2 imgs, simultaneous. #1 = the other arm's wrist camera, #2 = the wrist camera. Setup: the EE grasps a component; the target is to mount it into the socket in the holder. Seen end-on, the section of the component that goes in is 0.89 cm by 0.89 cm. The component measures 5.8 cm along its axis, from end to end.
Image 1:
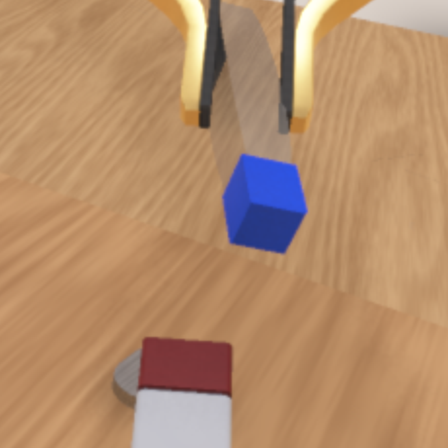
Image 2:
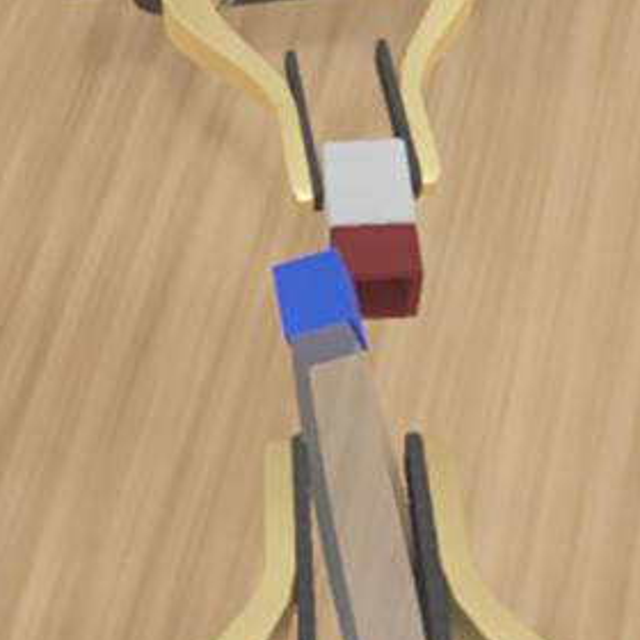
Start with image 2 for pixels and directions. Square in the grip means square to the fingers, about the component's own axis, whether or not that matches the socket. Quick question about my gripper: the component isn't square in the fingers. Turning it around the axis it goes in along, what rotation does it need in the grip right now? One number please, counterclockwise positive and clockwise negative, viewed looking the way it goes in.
-16.0°
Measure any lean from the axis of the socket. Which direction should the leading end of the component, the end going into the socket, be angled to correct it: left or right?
right
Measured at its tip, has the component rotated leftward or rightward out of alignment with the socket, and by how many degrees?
Leftward, 6.6°
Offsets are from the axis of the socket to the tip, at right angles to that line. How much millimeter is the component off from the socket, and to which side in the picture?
8.9 mm to the left
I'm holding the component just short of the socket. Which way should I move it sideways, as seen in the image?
Right.
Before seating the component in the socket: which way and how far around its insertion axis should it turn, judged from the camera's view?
clockwise 16.0°
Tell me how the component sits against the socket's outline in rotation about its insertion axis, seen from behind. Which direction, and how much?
Counterclockwise, 16.0 degrees
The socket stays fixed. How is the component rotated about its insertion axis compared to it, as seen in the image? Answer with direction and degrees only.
counterclockwise 16.0 degrees
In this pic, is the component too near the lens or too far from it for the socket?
Too near
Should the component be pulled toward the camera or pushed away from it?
pushed
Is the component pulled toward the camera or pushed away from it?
pulled
